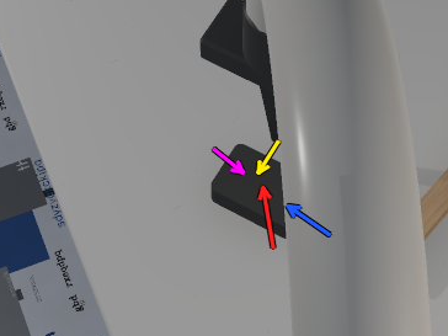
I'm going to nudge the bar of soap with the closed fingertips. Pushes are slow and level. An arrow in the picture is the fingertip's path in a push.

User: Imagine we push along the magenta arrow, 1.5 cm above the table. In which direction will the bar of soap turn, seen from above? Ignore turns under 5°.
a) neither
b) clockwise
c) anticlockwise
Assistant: a
